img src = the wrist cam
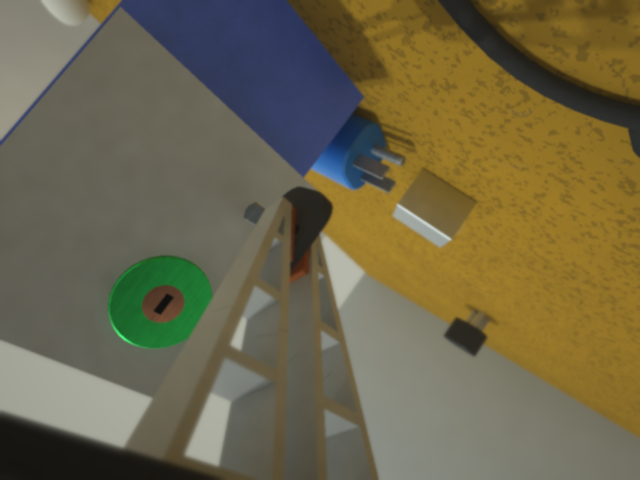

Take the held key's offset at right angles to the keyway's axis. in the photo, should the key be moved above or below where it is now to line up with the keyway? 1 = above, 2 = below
2
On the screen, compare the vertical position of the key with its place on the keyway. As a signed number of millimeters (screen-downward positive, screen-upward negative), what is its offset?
-27.5 mm
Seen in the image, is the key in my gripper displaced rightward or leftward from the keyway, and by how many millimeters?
Rightward, 30.0 mm
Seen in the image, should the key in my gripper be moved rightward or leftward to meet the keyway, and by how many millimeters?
Leftward, 30.0 mm
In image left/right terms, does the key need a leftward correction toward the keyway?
Yes
